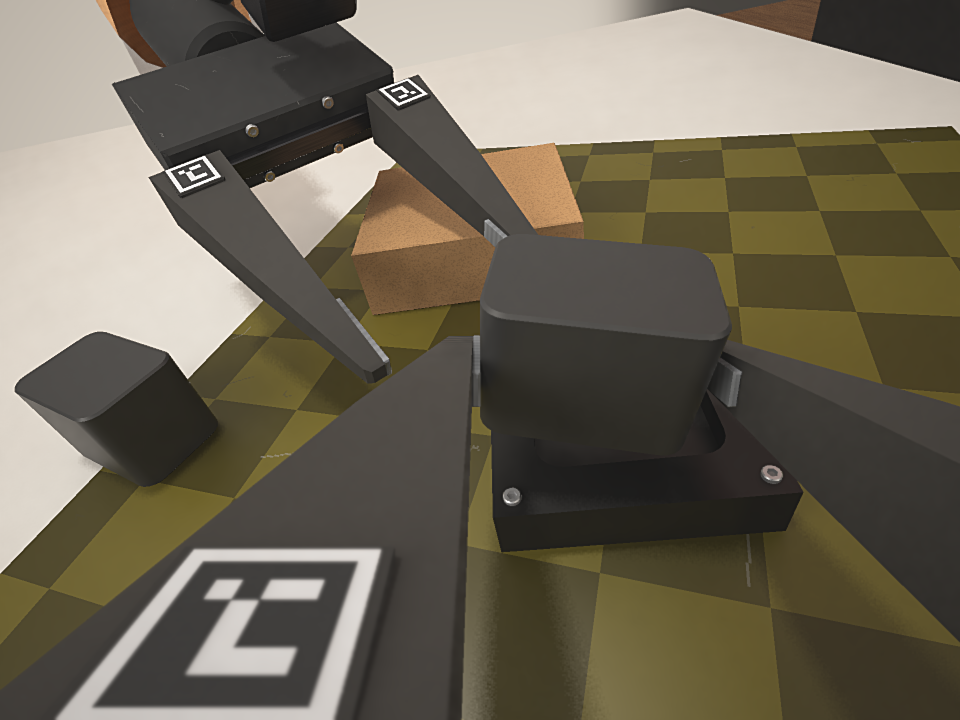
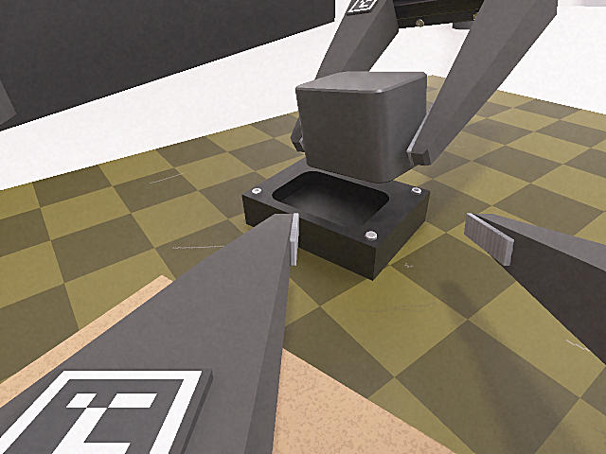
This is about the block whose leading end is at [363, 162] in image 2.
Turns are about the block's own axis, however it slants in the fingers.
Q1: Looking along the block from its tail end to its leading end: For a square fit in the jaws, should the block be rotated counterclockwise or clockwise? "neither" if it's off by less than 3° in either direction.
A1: Counterclockwise
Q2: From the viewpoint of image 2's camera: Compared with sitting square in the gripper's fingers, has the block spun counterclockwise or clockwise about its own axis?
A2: Clockwise
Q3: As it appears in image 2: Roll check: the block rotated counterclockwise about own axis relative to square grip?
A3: No
